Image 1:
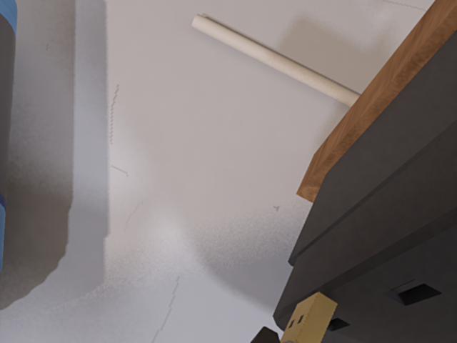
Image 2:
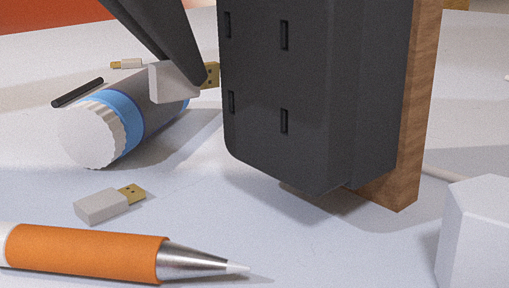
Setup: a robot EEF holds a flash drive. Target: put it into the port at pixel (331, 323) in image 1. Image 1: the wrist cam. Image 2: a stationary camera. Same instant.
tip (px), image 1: x=317, y=303
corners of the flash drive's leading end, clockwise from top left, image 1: x=297, y=303, x=318, y=290, x=338, y=303, x=315, y=314
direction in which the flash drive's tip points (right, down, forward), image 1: [0.47, -0.74, 0.48]
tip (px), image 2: x=217, y=74
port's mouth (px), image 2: x=231, y=102
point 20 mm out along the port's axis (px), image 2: x=197, y=112
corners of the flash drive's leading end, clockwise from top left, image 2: x=215, y=60, x=220, y=62, x=220, y=87, x=215, y=84
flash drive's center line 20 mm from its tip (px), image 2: x=180, y=79
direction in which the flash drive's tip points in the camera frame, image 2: [0.80, -0.21, 0.56]
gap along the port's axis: 1.5 mm
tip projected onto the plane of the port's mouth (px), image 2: x=219, y=73
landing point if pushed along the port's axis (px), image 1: x=319, y=296

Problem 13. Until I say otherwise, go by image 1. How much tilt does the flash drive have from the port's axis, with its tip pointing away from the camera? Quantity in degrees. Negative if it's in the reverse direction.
+4

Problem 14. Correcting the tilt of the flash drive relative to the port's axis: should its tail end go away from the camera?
yes

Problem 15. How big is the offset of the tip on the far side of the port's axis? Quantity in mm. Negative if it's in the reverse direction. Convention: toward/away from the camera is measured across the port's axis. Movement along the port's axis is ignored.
-14.7

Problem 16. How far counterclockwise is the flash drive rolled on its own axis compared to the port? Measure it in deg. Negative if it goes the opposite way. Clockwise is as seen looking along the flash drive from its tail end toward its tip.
-2

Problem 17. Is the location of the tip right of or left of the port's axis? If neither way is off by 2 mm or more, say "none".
left

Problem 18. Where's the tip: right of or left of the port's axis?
left

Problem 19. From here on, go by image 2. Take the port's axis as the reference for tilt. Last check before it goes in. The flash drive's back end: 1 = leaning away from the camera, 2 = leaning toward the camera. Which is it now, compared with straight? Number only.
1

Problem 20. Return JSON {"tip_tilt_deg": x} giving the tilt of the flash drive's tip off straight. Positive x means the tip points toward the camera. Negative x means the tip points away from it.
{"tip_tilt_deg": 2}
